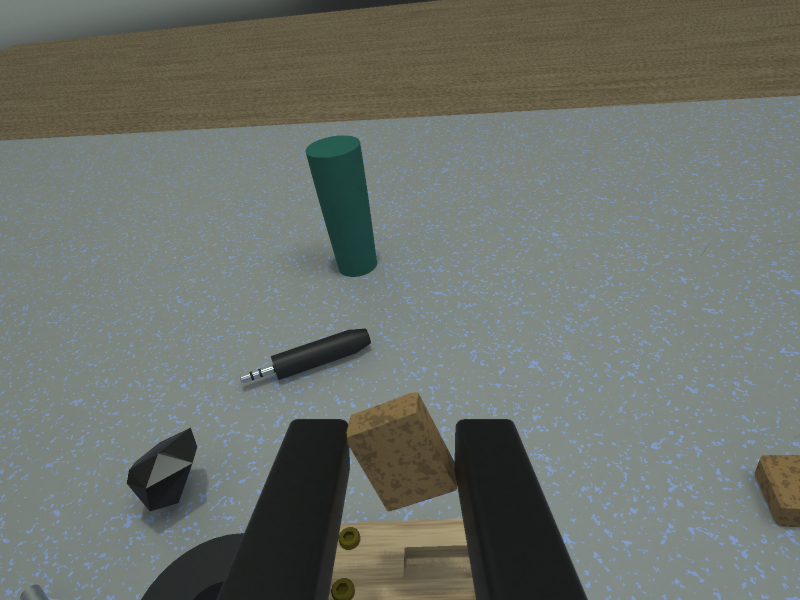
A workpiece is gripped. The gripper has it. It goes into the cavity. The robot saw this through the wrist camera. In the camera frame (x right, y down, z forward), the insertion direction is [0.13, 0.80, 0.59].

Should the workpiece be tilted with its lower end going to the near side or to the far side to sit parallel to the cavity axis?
Far side
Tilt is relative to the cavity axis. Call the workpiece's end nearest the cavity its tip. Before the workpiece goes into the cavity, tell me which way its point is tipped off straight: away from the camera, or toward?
Toward
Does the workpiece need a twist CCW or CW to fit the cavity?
It needs a 2° twist CW.
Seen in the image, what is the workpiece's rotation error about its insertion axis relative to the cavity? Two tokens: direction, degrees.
anticlockwise 2
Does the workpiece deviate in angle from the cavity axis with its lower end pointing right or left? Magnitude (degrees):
16 degrees right
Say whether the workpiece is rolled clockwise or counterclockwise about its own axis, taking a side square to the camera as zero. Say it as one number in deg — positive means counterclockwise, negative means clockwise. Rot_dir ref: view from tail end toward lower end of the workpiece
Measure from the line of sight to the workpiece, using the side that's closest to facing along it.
-22
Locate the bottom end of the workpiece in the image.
(424, 491)
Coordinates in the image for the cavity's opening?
(437, 562)
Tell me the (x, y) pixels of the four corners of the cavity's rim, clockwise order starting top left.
(404, 547), (471, 545), (472, 578), (403, 580)
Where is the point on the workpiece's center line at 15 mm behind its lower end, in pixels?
(397, 443)
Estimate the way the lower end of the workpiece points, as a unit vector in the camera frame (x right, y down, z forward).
[0.43, 0.85, 0.31]
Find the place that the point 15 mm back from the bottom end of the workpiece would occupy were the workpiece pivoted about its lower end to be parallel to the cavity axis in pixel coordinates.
(417, 451)
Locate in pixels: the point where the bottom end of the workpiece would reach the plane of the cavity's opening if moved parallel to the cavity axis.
(437, 563)
